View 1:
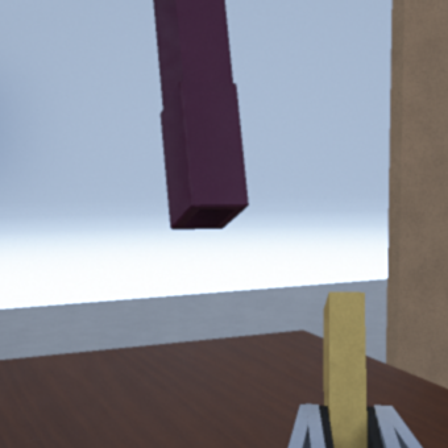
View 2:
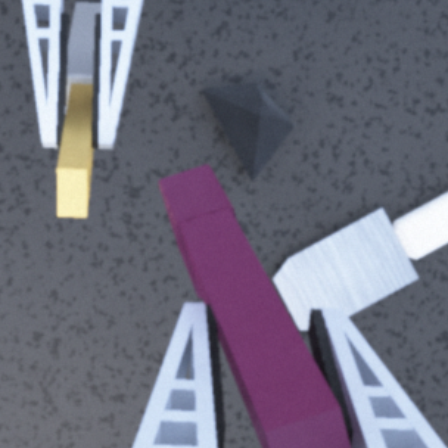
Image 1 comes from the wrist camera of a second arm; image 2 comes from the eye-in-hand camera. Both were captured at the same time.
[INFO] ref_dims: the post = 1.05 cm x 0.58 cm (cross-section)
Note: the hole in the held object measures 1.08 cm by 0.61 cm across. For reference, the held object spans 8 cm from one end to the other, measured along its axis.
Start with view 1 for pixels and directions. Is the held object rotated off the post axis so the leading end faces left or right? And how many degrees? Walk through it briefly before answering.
Leading end at (208,218)
30 mm back along its center line: (192,49)
If it were straight, that would be at (213,58)
The difference has a component of 19.5 px left
At about 5.75 px/mm, that's 19.5 / 5.75 = 3.4 mm
Its back end leans asin(3.4 / 30) = 7° that way, so its leading end points right
So: 7° right
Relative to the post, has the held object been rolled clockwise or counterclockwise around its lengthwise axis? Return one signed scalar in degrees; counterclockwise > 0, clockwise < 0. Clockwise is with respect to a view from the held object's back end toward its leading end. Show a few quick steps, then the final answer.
Across its leading end, its midline runs from (179,218) to (236,218)
Matched to the post, that would run from (179,221) to (237,215)
So it's rolled about 18° counterclockwise
So: 18
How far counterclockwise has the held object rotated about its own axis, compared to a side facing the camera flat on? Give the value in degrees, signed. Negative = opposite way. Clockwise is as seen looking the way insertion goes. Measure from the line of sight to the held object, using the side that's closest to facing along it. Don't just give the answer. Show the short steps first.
Across its leading end, its midline runs from (179,218) to (236,218)
Square to the camera, that would run from (179,221) to (237,216)
So it's rolled about 18° counterclockwise
So: 18
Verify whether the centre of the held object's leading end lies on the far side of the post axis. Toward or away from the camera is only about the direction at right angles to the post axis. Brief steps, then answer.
View 1: leading end at (208,218), post at (343,300)
View 2: leading end at (193,206), post at (72,193)
Let g be the gap along the axis, d the offset away from view 1's camera, and s the offset to the right in view 1
s ≈ -22.7 mm
In view 1 it looks 14.0 mm out along the axis: 0.96 g - 0.28 d - 0.02 s = 14.0
In view 2 it looks -0.4 mm out along the axis: 0.46 g + 0.88 d + 0.07 s = -0.4
Solving: g = 12.6 mm, d = -5.2 mm
So: no
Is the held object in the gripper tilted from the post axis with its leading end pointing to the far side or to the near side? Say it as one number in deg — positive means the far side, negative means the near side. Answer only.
7
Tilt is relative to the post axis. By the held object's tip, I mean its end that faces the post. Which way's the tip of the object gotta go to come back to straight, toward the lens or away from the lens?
Toward
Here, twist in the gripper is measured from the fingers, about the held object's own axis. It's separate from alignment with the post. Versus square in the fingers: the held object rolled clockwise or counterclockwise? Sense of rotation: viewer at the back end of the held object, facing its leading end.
counterclockwise
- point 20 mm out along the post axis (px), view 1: (342,190)
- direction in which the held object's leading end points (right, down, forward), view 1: [0.10, 0.99, -0.14]
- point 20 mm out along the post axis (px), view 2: (65,244)
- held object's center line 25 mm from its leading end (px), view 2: (220,263)
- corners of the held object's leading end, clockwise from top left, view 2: (156,179), (208,162), (229,232), (179,249)
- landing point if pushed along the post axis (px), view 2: (190,176)
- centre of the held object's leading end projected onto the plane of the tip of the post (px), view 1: (206,290)
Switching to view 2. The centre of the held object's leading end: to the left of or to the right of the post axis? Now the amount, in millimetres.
22.9 mm right
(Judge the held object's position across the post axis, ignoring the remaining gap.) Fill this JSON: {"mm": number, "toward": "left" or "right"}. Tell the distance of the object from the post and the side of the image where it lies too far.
{"mm": 22.9, "toward": "right"}
